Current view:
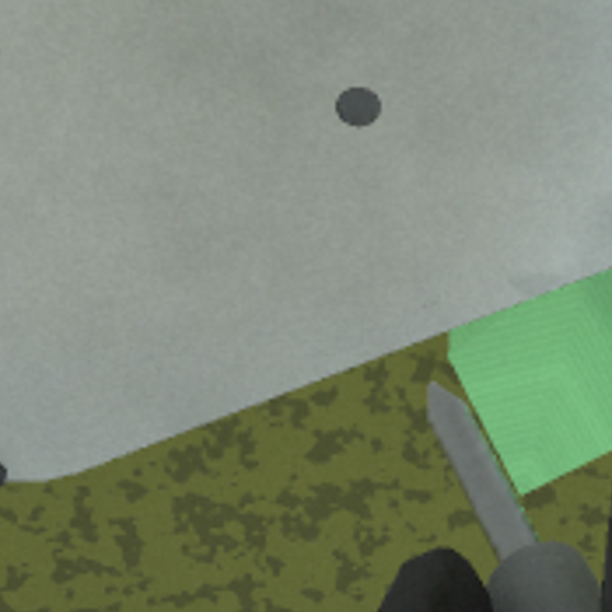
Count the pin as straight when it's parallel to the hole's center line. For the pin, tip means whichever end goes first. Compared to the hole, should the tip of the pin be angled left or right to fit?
Right.
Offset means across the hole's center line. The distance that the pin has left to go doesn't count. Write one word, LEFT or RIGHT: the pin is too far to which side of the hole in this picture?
RIGHT
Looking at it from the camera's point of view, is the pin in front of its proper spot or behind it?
behind
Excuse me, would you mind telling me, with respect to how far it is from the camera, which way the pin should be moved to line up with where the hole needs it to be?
Nearer the camera
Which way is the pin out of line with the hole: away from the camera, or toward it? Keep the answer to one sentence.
It is out of line away from the camera.
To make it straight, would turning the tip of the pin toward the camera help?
Yes
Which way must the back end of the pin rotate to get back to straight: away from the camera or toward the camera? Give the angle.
Away from the camera, 9.1°
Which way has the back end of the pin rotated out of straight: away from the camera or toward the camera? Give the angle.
Toward the camera, 9.1°
